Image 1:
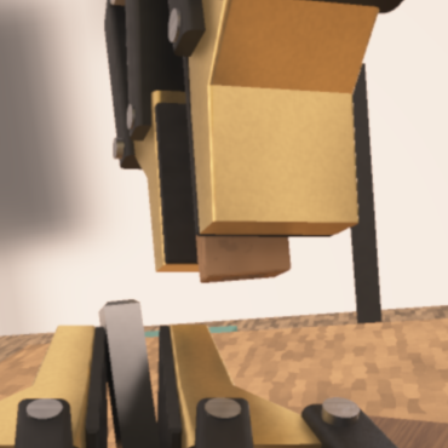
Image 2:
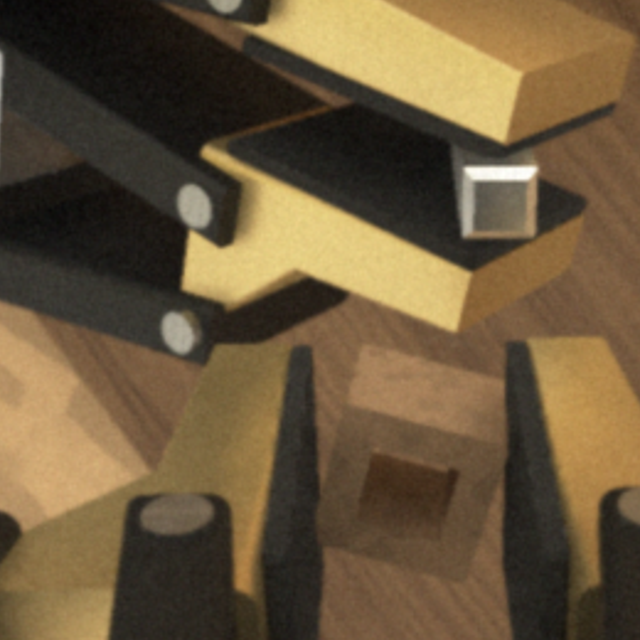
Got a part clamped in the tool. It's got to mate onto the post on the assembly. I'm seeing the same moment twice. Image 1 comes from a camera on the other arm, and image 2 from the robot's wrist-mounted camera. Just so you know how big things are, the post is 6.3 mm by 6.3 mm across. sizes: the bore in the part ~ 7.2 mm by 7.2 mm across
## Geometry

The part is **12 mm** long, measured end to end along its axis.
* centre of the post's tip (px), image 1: (118, 302)
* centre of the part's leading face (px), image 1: (243, 277)
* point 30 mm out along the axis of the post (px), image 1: (95, 135)
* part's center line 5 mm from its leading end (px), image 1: (240, 247)
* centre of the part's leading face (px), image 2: (418, 427)
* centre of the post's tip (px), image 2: (500, 205)
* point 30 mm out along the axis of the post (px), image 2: (530, 337)
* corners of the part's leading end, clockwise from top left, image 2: (363, 341), (513, 382), (472, 509), (329, 470)
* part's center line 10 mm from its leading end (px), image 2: (408, 483)
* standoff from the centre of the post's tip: 1.1 mm
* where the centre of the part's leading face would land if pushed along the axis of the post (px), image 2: (418, 422)
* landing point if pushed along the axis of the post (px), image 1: (244, 283)

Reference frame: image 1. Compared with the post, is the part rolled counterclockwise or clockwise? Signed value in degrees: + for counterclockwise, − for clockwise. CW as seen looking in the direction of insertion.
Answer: -14

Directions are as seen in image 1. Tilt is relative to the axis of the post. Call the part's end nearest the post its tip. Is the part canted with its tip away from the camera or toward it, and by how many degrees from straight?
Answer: Tip away from the camera, 5°

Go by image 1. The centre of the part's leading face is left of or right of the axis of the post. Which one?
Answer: right

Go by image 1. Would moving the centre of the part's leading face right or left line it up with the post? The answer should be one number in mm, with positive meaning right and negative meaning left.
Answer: -21.6

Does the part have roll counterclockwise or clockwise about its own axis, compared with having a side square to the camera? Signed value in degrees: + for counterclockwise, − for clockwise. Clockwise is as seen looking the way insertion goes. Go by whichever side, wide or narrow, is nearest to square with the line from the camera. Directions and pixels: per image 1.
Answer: +8

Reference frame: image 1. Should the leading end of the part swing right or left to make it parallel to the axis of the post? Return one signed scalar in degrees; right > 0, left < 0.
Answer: +4

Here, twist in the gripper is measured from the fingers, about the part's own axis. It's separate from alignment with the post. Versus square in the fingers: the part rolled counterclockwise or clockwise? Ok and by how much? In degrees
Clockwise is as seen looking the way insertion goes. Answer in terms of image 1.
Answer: 15 deg clockwise

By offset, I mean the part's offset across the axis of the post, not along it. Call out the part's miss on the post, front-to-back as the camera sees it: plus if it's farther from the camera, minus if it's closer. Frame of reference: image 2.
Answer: +19.6 mm

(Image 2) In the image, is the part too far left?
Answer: Yes

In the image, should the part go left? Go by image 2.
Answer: No
